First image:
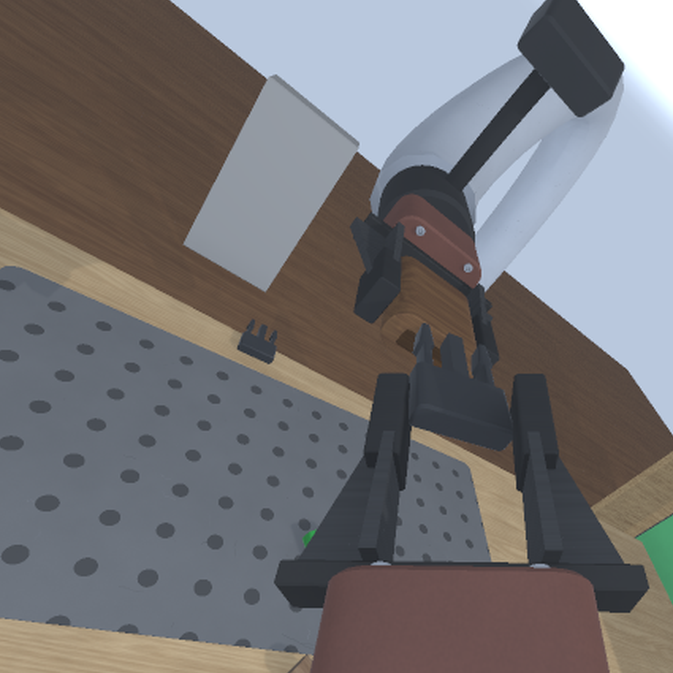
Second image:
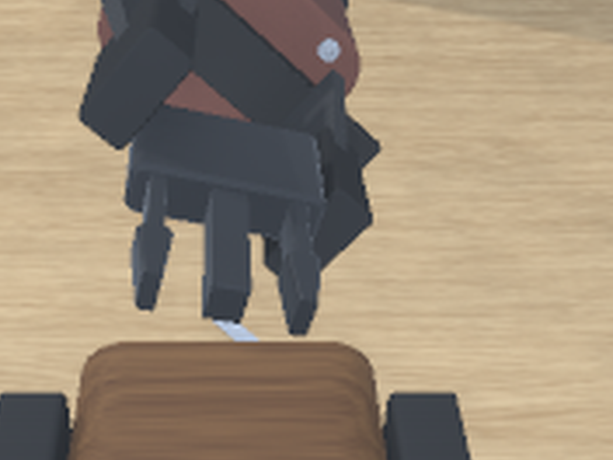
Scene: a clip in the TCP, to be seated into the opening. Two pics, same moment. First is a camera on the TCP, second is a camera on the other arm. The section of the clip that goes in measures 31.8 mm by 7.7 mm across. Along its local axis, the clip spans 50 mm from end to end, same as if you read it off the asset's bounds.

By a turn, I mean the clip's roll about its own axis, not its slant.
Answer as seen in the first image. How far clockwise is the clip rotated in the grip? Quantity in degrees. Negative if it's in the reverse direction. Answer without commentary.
28
